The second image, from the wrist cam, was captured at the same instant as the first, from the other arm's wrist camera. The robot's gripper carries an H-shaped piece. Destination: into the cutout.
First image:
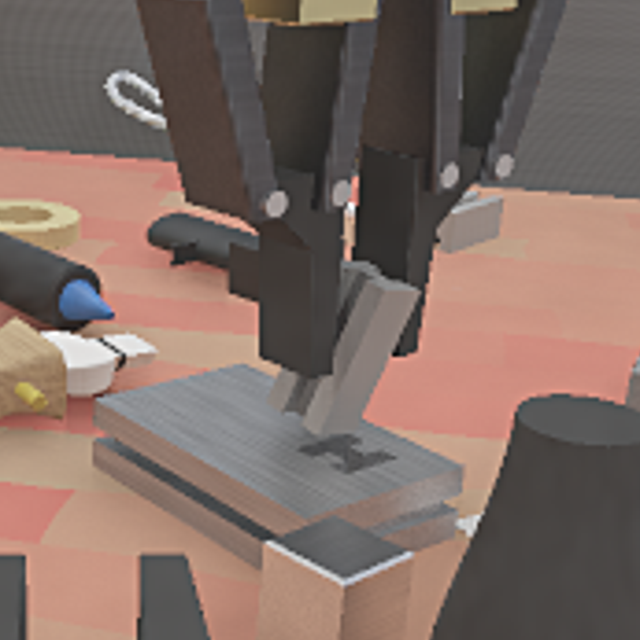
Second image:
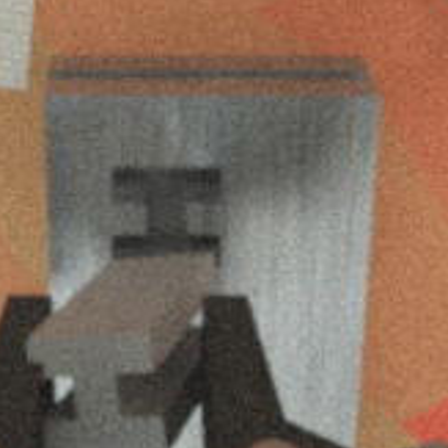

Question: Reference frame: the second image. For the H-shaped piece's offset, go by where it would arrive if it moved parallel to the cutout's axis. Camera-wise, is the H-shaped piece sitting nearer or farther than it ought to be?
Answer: farther
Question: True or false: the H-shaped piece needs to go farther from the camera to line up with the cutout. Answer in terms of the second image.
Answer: False
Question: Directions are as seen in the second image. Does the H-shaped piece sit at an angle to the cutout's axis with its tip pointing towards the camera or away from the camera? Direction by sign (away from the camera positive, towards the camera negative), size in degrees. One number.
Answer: +11
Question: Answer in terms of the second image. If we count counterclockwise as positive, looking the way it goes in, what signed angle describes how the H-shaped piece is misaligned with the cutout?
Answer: 11°
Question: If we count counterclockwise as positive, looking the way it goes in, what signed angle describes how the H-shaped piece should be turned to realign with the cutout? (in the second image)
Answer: -11°
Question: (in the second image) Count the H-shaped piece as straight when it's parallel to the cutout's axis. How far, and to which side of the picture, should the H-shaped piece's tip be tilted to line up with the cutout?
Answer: 15° to the left
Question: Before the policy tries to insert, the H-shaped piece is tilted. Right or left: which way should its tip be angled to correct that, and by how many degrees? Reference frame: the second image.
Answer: Left, 15 degrees
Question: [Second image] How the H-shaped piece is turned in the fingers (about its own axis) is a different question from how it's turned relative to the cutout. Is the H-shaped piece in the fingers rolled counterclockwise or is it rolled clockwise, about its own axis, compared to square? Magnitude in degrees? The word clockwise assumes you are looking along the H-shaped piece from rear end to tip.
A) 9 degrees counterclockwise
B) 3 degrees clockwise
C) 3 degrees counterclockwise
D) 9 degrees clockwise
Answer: A
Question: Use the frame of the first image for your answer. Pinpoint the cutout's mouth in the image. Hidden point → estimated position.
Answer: (347, 453)
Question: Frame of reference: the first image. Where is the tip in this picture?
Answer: (310, 417)
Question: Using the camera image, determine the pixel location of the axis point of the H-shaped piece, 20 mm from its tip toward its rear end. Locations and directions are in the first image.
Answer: (351, 327)
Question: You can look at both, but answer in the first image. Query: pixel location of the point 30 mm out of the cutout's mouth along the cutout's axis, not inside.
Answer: (362, 306)
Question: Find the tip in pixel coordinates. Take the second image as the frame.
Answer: (169, 307)
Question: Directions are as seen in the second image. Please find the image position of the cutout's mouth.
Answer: (166, 219)
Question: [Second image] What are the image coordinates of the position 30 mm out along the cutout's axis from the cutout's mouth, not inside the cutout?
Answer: (171, 337)
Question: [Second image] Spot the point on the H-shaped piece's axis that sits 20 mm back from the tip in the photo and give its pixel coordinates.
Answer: (125, 361)
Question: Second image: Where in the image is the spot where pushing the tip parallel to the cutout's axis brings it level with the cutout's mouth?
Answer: (168, 293)
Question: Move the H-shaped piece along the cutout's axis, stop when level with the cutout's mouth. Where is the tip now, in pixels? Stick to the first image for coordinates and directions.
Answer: (308, 435)
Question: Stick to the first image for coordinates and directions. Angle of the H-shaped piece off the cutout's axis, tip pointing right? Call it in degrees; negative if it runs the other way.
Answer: -18
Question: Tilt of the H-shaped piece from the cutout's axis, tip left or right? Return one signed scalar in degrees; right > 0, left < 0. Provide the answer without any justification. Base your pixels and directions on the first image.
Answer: -18
